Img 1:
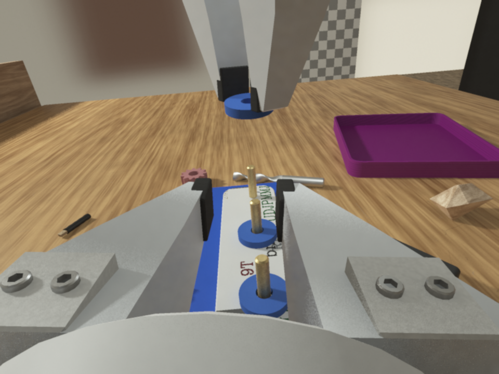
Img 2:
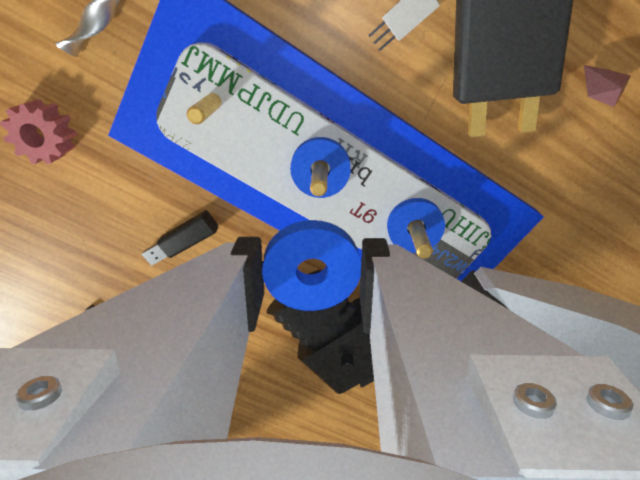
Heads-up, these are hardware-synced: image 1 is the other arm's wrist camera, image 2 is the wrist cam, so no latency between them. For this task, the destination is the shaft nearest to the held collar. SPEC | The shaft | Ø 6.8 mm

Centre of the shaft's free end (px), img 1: [255, 200]
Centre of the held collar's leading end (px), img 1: [249, 110]
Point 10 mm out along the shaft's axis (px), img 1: [253, 186]
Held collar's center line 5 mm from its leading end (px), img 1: [248, 101]
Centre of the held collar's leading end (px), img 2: [311, 261]
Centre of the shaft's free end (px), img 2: [318, 189]
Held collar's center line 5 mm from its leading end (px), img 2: [312, 271]
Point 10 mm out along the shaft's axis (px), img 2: [317, 198]
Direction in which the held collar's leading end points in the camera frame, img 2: [-0.08, -0.53, 0.84]
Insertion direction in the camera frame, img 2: [0.02, -0.48, 0.87]
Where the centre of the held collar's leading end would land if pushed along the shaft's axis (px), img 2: [318, 186]
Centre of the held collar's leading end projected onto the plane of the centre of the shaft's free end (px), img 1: [256, 200]

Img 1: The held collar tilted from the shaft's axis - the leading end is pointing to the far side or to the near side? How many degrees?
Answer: Far side, 7°

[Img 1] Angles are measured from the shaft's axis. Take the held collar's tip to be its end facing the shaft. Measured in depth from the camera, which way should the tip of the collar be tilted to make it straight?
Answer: Toward the camera

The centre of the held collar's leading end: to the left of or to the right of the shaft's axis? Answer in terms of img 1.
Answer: Right

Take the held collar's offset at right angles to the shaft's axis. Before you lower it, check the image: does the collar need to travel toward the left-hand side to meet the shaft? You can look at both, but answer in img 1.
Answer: Yes

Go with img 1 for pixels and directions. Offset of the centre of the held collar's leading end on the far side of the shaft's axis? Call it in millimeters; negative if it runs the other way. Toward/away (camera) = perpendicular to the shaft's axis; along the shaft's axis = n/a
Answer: 1

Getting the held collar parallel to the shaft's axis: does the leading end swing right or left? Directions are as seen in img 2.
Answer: Right

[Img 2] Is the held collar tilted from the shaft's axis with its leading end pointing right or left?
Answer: Left
